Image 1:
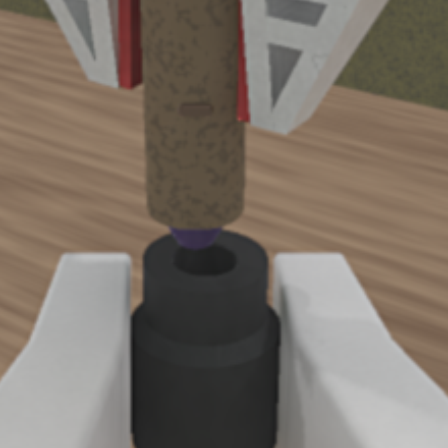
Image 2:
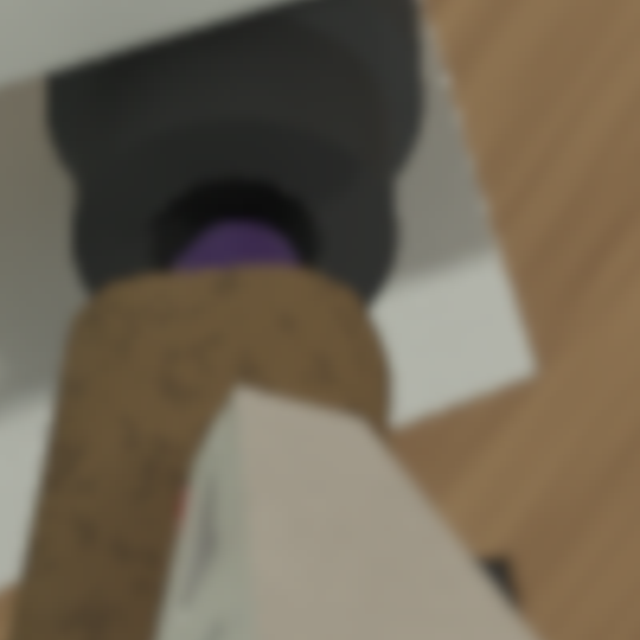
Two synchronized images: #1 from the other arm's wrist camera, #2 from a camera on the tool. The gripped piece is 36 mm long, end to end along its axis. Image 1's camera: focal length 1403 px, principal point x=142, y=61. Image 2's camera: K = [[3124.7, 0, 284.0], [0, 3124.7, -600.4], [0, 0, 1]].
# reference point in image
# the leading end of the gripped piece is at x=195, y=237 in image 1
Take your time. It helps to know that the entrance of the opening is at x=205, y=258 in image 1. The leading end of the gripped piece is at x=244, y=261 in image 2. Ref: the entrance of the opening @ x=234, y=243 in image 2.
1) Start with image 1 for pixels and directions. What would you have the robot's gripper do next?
Swing the gripped piece's rear end 6 deg away from the camera, pivoting on its tip. Move the gripped piece 1.1 mm right and 0.6 mm towards the camera. Then guide it straight in.
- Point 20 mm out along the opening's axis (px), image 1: x=206, y=85
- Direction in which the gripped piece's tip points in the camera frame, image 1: [0.02, 0.88, 0.47]
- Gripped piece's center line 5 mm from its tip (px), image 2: x=230, y=356
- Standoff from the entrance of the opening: 2.2 mm
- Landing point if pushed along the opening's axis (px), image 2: x=243, y=222
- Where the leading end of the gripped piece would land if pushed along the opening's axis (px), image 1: x=195, y=255

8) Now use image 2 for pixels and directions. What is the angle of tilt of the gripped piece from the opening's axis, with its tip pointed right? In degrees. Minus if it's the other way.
6

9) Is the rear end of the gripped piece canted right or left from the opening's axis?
Left
